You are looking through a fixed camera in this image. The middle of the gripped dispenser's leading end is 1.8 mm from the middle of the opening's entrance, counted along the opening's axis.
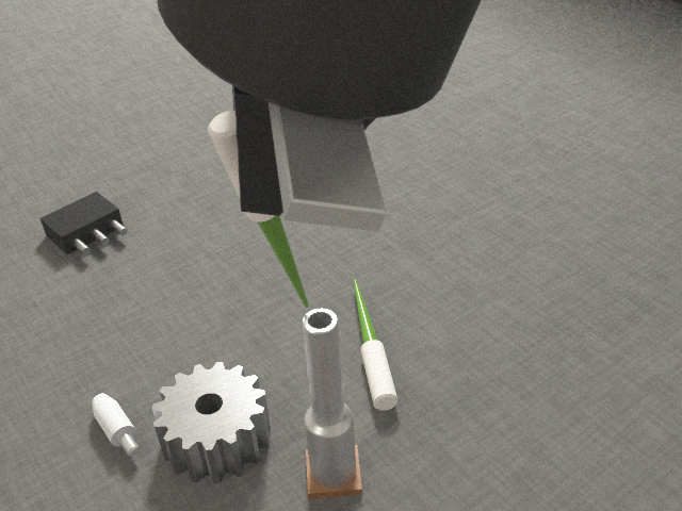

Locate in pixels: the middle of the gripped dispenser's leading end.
(306, 306)
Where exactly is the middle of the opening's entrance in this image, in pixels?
(319, 320)
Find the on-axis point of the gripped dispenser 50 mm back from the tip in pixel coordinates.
(263, 208)
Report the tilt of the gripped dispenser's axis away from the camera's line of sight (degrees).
40.4°
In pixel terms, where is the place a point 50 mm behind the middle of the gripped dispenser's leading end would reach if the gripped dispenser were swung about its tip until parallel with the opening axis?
(294, 188)
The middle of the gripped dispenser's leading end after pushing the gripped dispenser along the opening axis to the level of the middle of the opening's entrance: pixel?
(307, 309)
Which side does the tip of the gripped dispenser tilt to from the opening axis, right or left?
right
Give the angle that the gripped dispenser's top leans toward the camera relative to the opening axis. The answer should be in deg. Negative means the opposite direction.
8.1
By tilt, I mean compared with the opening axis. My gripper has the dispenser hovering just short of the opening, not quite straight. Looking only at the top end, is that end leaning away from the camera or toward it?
Toward the camera.
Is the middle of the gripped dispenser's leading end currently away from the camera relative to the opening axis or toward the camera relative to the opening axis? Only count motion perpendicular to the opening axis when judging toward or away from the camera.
away
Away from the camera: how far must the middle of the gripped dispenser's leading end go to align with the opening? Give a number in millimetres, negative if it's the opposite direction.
-5.8
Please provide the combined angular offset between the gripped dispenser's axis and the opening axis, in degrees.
13.9°
